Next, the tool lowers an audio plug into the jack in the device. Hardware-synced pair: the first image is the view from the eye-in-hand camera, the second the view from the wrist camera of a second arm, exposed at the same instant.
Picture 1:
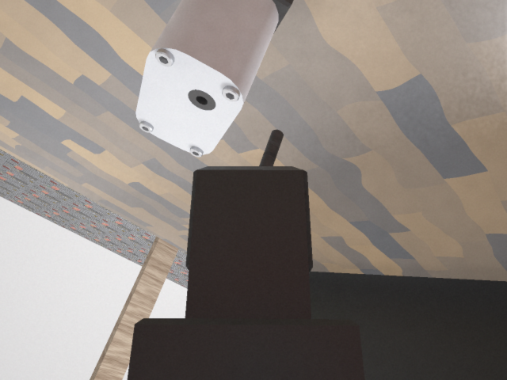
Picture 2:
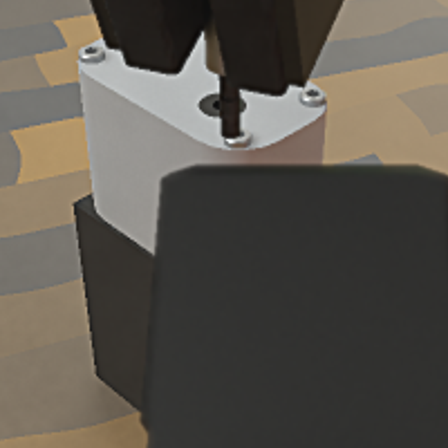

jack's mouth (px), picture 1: [201, 100]
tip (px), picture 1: [278, 132]
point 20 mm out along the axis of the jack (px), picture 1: [178, 148]
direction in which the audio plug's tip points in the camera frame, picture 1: [0.31, -0.86, 0.41]
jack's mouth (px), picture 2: [222, 105]
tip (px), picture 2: [230, 135]
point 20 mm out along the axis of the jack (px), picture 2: [221, 18]
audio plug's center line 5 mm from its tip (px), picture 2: [230, 111]
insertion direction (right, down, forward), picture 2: [-0.05, 0.77, 0.63]
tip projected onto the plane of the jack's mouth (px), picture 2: [231, 203]
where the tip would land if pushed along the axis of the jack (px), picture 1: [292, 92]
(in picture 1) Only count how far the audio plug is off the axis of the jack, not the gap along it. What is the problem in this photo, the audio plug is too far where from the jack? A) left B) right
B
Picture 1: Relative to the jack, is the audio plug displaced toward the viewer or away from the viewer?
Toward the viewer
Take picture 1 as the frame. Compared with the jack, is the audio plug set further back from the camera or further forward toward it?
Further forward
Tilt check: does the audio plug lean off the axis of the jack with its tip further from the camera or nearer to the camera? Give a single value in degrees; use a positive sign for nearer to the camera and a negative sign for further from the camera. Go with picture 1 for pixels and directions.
1
